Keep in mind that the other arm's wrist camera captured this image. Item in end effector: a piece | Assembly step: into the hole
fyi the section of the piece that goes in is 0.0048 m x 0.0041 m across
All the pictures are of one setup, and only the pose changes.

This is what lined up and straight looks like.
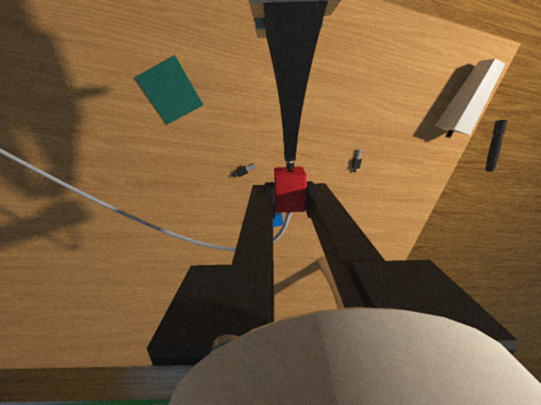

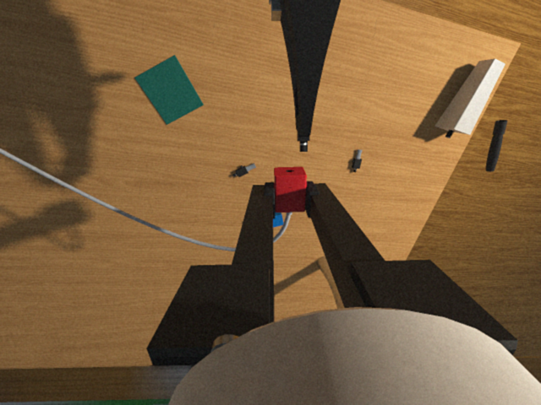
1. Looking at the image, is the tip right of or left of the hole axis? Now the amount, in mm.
8 mm right
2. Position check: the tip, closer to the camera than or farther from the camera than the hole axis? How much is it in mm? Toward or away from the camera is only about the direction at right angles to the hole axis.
4 mm farther
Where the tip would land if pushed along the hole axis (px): (302, 168)

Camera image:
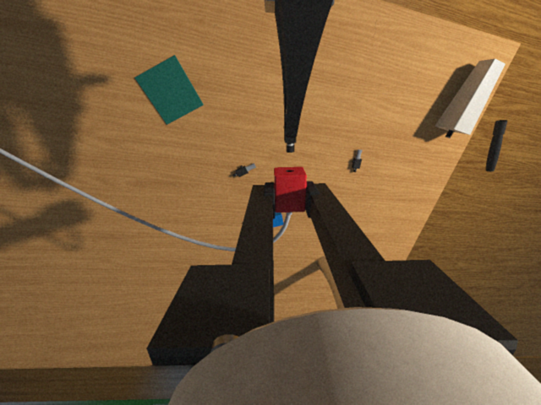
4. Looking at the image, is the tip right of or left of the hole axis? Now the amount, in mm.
0 mm
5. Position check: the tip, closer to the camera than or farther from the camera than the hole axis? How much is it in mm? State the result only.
0 mm
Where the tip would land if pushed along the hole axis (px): (289, 171)
